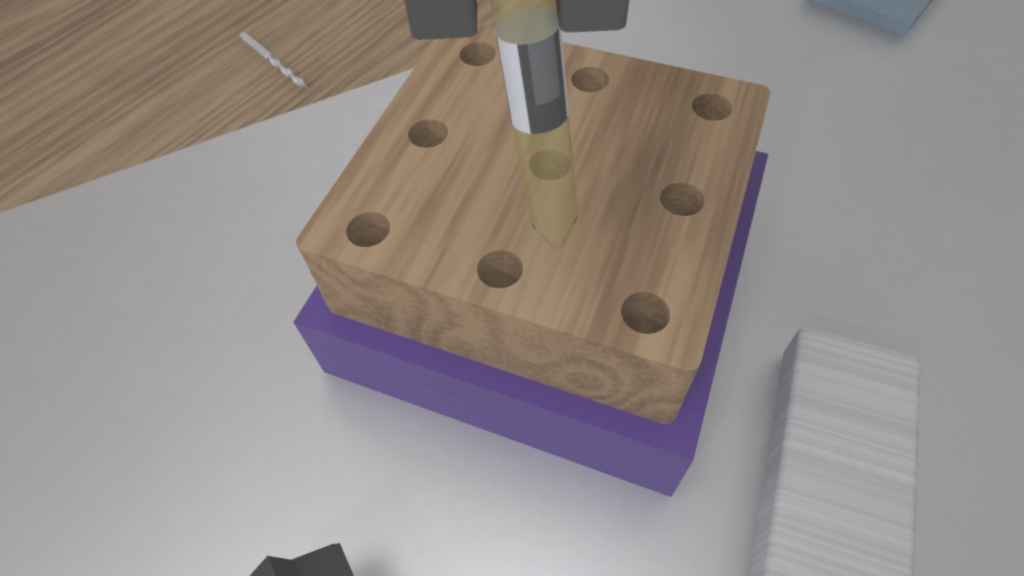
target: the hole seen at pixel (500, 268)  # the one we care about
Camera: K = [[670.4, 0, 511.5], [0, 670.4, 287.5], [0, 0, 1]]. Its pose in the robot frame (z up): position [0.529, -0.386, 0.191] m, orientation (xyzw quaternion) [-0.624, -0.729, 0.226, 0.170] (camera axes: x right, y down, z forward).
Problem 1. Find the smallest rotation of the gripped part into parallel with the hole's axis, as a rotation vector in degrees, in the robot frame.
[-7, 5, 0]
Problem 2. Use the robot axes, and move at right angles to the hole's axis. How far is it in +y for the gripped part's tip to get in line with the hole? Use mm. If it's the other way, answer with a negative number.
-14.3
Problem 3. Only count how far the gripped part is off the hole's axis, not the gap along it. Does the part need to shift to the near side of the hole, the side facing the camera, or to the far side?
far
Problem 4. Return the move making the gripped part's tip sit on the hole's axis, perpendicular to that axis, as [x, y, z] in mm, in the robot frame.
[-10.9, -14.3, 0.0]
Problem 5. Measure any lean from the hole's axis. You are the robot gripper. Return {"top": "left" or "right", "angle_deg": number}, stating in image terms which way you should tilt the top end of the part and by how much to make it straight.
{"top": "right", "angle_deg": 6.3}
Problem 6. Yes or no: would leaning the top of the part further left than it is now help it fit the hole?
no
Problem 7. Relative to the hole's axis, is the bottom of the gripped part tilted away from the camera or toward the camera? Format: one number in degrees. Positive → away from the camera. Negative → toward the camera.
-6.3
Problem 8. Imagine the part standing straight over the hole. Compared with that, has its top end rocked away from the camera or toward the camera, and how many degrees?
Away from the camera, 6.3 degrees.
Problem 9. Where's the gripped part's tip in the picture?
(557, 245)
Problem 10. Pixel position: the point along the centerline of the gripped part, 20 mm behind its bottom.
(546, 164)
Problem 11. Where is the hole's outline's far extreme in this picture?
(499, 250)
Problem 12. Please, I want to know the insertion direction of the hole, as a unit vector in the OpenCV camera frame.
[0.03, 0.54, 0.84]
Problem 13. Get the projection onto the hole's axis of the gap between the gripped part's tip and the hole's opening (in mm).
26.6
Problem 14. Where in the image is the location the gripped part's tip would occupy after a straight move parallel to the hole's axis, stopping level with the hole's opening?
(554, 316)
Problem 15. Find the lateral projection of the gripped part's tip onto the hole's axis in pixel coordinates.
(493, 193)
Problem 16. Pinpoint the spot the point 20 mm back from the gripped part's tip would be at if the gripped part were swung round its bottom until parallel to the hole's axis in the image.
(560, 172)
